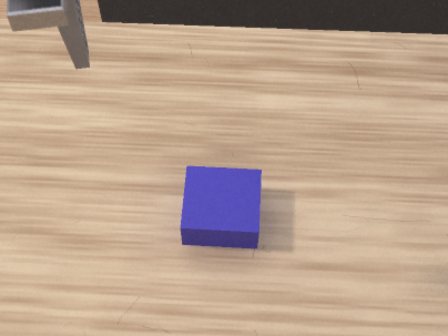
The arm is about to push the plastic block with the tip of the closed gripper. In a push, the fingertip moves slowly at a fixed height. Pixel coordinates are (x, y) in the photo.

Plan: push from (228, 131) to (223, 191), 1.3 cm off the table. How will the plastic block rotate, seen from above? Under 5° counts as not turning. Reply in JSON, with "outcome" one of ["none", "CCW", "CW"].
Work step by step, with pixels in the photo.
In the photo, it goes mostly down.
The center of mass is at (221, 207).
The push's line passes through the center of mass.
Pushing down, through the center of mass, slides it with almost no turn.
Answer: {"outcome": "none"}
